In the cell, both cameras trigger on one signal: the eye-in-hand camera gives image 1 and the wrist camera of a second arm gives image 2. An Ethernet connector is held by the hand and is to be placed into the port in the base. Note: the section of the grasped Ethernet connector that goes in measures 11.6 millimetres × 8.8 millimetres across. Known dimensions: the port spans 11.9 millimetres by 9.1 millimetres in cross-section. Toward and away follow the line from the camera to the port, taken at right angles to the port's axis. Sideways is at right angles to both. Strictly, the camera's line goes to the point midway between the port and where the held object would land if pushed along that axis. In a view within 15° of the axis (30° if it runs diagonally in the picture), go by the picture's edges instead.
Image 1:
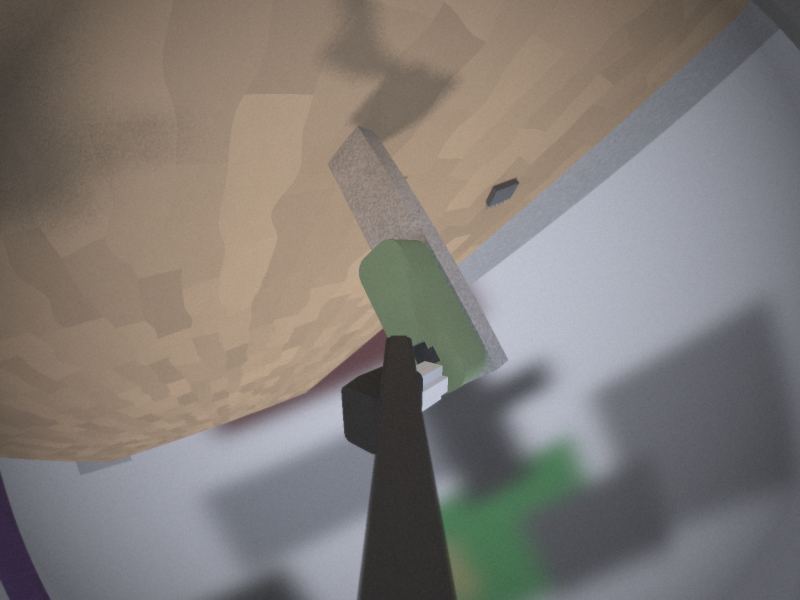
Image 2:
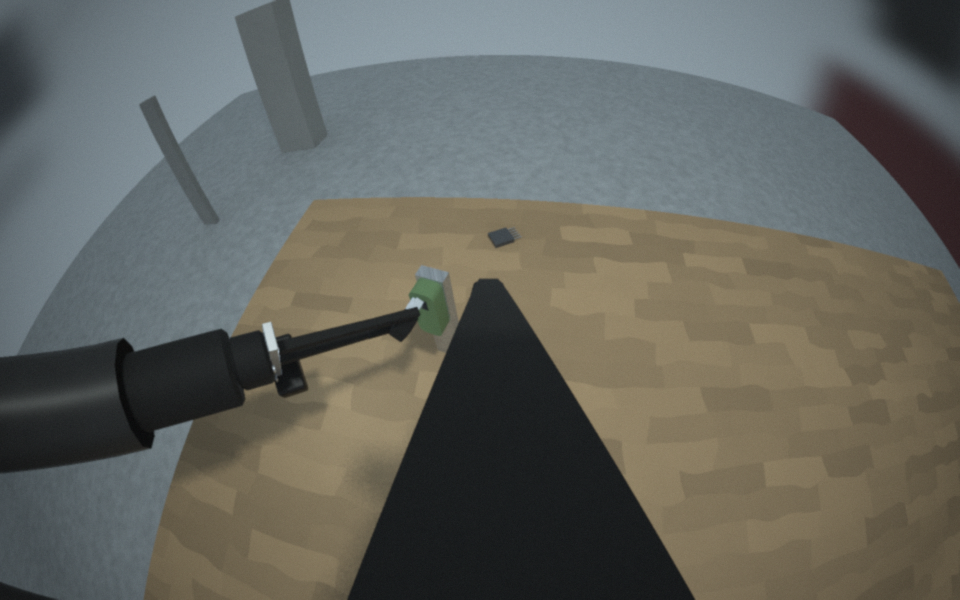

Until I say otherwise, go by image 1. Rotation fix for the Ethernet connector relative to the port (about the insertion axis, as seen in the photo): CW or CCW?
CCW
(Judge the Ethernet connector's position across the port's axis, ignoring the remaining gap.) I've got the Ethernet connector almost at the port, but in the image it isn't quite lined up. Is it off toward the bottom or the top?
bottom
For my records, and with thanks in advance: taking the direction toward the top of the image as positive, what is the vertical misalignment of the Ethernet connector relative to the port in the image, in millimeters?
-7.3 mm
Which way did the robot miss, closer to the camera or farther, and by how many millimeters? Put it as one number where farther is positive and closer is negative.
-2.0 mm
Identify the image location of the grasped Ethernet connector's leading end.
(433, 379)
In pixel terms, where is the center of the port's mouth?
(424, 359)
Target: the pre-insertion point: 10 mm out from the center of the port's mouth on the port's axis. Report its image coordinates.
(406, 368)
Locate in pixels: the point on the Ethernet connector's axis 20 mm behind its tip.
(393, 402)
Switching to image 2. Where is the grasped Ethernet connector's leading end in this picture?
(417, 302)
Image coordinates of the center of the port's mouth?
(423, 305)
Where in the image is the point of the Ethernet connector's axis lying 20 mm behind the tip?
(405, 321)
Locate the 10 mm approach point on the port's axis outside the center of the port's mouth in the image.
(418, 314)
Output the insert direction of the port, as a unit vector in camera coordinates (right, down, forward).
[0.37, -0.74, 0.56]
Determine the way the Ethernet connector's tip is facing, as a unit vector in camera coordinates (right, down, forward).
[0.37, -0.74, 0.56]
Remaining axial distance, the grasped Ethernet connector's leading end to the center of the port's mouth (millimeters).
3.2 mm
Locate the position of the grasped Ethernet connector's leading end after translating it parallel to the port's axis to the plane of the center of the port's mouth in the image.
(419, 299)
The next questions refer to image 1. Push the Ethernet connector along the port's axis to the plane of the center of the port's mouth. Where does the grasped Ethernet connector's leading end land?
(438, 376)
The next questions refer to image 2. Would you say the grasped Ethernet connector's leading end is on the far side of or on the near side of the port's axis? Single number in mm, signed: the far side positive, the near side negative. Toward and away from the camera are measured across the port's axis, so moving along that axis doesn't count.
-5.3
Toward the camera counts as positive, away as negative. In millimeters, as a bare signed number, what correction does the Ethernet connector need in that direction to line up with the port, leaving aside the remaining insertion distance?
-5.3
